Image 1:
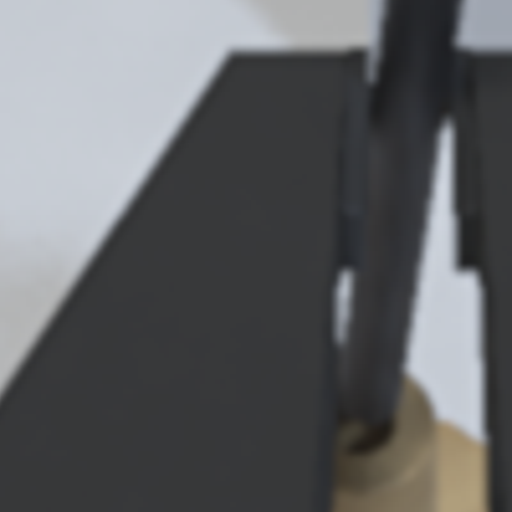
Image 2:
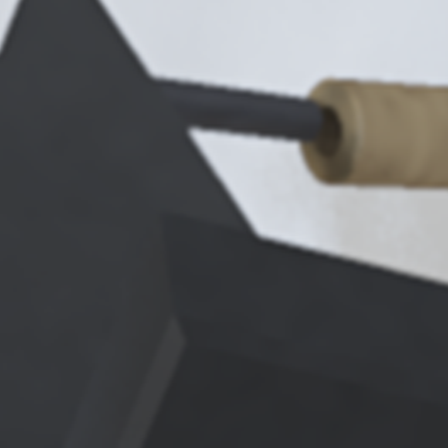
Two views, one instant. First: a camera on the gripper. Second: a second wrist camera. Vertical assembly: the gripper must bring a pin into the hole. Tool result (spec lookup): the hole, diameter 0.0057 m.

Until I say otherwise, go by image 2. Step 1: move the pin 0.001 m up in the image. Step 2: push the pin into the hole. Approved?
Not yet. That move goes the wrong way. Swing the pin's rear end 3° down in the image and 4° away from the camera, pivoting on its tip. Move the pin 0.001 m down in the image. Then slide it straight in.
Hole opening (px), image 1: (360, 422)
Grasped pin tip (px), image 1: (369, 394)
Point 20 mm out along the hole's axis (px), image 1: (356, 267)
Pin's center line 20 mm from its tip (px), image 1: (390, 243)
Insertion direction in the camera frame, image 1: [0.00, 0.74, 0.67]
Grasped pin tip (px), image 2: (306, 120)
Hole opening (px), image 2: (326, 131)
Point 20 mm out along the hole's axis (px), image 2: (169, 122)
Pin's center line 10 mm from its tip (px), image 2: (232, 110)
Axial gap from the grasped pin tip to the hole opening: 0.003 m
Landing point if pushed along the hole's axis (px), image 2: (325, 121)
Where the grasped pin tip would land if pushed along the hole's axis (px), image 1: (369, 412)
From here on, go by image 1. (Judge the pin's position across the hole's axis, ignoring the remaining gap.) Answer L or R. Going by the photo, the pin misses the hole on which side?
R
